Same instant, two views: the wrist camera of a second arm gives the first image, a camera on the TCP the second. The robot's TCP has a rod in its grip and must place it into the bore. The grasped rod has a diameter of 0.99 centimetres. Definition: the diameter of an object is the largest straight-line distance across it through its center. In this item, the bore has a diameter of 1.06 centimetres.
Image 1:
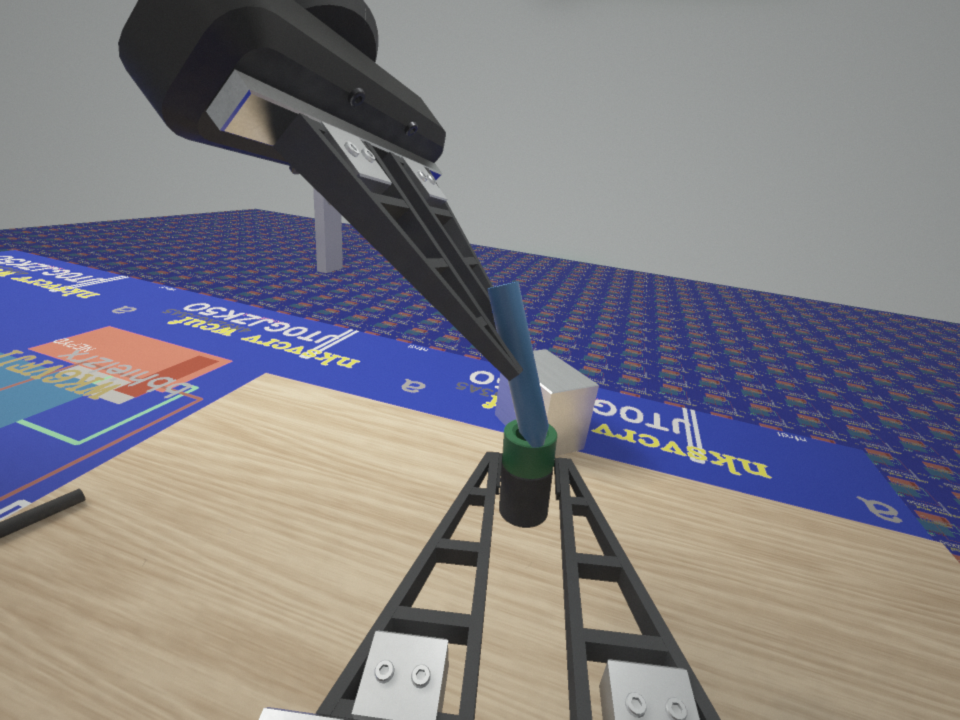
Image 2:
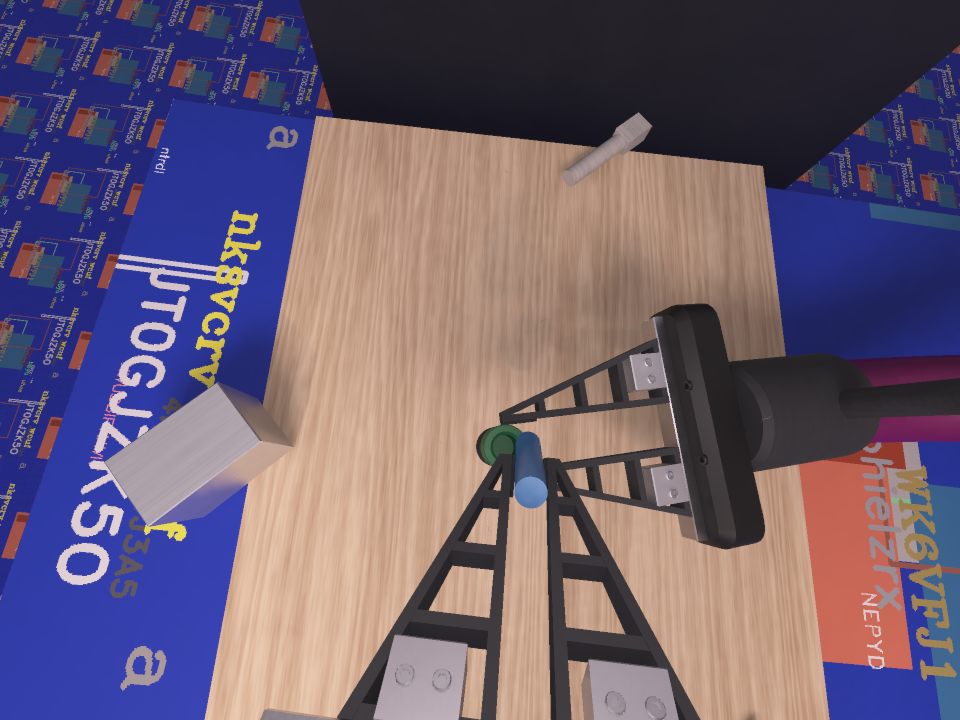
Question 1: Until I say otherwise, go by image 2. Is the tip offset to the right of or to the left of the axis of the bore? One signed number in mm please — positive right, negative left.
+9.0
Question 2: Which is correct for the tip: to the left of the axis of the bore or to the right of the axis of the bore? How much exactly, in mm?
Right, 9.0 mm
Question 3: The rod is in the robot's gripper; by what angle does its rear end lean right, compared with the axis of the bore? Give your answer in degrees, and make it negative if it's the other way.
-10
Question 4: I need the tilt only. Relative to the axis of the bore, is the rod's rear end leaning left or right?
Left
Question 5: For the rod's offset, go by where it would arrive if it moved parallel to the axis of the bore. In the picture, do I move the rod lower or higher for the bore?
Move it lower in the picture.
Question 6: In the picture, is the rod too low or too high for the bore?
It's too high in the picture.
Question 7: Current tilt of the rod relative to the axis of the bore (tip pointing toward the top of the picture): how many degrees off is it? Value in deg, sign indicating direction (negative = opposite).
+18
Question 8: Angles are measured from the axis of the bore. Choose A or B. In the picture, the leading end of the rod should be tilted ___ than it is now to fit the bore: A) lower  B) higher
A
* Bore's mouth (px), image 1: x=530, y=431
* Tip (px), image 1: x=537, y=445
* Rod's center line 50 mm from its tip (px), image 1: x=505, y=296
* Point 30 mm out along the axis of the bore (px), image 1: x=537, y=352
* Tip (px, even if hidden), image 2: x=527, y=439
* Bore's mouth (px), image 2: x=506, y=447
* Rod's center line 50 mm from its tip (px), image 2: x=530, y=487
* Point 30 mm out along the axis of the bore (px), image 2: x=519, y=447
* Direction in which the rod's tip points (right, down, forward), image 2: [0.09, -0.12, 0.99]
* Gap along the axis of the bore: 0.9 mm
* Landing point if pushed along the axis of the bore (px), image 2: x=527, y=439
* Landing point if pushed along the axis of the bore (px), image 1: x=537, y=447
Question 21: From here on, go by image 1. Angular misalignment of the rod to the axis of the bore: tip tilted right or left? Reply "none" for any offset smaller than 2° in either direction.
Right
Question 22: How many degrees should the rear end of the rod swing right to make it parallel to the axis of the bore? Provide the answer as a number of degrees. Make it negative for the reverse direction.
+17
